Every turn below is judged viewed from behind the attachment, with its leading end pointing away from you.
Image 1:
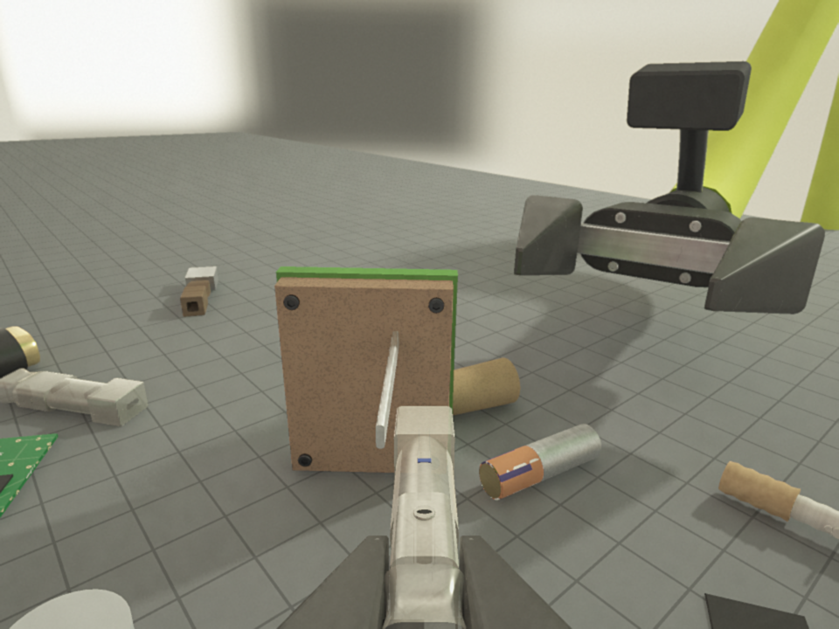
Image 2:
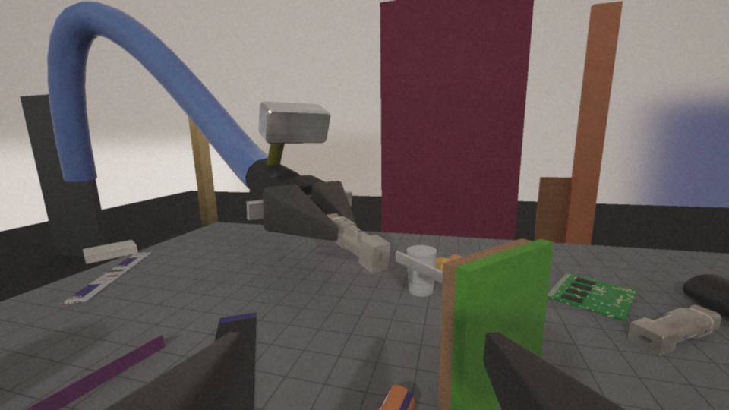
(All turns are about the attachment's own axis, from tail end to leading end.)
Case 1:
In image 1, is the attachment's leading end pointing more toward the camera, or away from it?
away
